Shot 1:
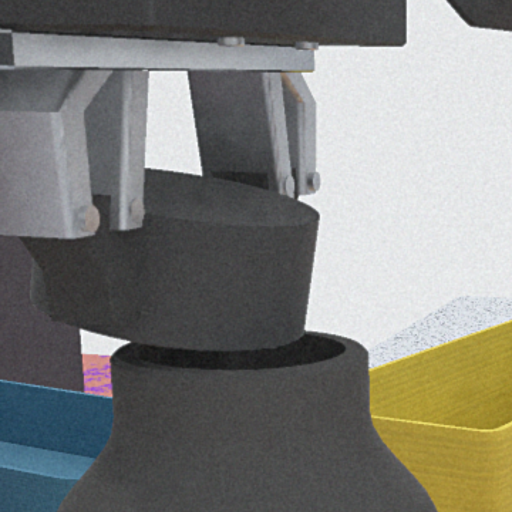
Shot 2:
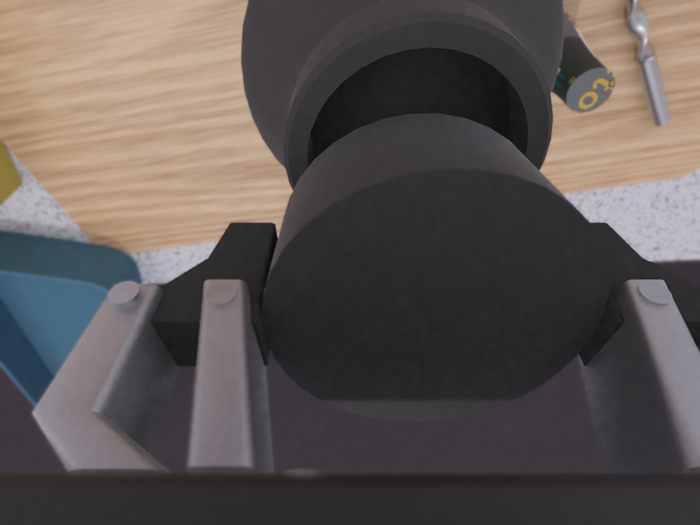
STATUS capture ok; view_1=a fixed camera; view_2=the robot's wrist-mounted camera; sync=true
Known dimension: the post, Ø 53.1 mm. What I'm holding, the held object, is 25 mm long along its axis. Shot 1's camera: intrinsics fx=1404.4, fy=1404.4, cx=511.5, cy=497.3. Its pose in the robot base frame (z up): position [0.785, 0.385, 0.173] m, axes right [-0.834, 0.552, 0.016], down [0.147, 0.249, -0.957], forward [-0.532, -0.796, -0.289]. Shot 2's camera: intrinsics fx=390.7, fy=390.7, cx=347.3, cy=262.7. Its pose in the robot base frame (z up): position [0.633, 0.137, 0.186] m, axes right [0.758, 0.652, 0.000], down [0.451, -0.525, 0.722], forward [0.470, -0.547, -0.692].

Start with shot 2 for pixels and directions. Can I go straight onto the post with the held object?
No. Swing the held object's back end 3° left and 10° away from the camera, pivoting on its leading end. Shift the held object 3.8 mm right and 15.3 mm towards the camera. Then push it straight on.
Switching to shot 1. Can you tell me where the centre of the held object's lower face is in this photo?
[170, 312]
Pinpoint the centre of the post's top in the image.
[241, 349]
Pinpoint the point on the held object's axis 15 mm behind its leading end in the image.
[177, 241]
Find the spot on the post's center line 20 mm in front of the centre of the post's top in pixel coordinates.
[237, 252]
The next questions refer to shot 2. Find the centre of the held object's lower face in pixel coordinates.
[410, 244]
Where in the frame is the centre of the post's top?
[414, 164]
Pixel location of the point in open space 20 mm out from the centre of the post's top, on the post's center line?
[429, 230]
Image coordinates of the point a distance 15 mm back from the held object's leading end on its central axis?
[421, 289]
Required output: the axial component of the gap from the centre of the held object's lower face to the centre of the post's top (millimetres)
6.8
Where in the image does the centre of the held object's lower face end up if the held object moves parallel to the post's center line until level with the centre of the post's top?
[407, 224]
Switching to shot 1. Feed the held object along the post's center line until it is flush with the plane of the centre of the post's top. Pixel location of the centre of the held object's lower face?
[172, 344]
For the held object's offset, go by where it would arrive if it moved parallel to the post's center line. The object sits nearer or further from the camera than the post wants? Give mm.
Further, 7.2 mm.
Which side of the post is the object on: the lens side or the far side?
the far side
